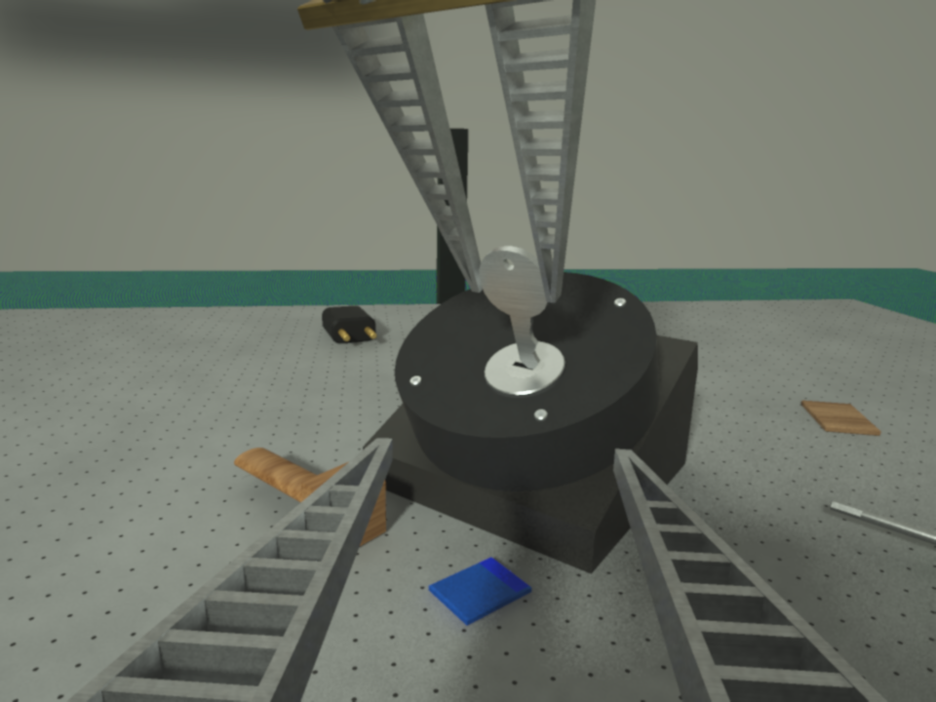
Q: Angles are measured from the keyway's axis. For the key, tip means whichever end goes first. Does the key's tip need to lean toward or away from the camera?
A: It needs to lean away from the camera.
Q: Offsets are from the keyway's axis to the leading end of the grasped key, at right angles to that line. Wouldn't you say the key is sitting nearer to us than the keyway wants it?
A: Yes
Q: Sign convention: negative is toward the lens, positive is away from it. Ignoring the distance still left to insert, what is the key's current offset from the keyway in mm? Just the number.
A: -6
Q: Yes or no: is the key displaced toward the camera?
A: Yes
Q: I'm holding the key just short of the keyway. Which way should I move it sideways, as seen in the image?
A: Left.
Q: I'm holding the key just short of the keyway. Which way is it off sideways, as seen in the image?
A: Right.
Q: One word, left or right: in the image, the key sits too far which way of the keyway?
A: right
